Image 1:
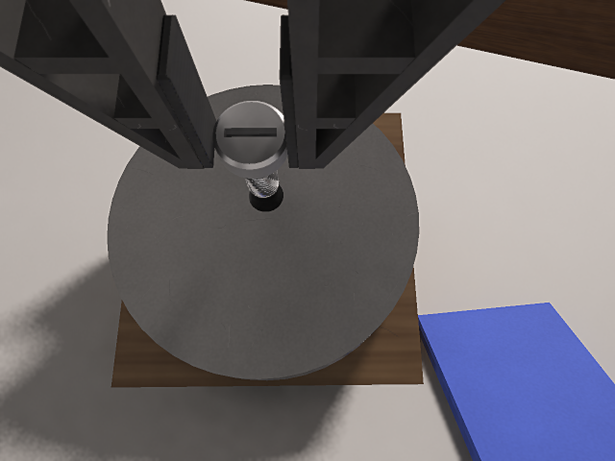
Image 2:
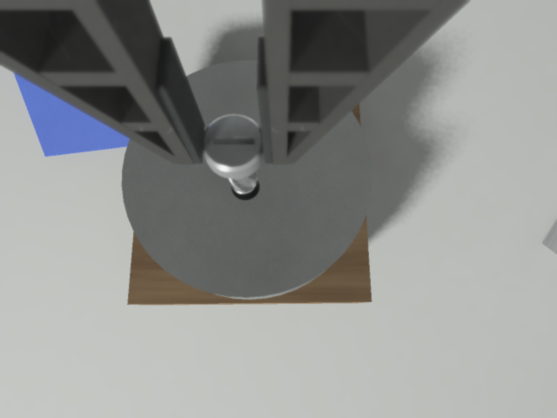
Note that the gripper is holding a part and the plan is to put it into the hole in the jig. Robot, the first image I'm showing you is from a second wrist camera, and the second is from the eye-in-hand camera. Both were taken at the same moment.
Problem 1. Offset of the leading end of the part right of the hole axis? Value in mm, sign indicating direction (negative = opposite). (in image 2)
0
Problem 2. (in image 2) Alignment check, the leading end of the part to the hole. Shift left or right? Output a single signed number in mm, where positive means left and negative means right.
0
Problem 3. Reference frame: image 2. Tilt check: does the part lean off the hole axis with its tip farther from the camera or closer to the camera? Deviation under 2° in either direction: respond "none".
Closer
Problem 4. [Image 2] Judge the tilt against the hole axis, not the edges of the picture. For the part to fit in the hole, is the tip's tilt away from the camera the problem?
No
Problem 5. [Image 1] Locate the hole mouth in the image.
(266, 195)
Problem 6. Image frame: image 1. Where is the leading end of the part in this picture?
(263, 183)
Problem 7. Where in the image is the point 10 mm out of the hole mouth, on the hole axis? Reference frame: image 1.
(261, 179)
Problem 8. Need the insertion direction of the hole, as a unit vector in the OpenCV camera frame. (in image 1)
[0.01, 0.32, 0.95]
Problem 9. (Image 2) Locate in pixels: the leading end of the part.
(243, 182)
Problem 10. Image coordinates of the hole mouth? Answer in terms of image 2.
(245, 186)
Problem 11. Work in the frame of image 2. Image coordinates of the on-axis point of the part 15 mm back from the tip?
(238, 161)
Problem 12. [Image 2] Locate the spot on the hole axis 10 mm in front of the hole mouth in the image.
(242, 176)
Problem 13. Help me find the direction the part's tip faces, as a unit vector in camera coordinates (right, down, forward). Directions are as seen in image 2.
[0.00, 0.28, 0.96]
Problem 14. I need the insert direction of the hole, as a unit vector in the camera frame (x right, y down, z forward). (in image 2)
[-0.01, 0.24, 0.97]
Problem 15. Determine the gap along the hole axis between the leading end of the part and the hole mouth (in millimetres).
6
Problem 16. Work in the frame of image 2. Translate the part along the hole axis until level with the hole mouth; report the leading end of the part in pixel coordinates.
(245, 188)
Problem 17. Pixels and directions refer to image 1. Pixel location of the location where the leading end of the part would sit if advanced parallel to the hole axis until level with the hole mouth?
(266, 193)
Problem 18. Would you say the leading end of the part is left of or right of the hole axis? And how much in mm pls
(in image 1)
0 mm
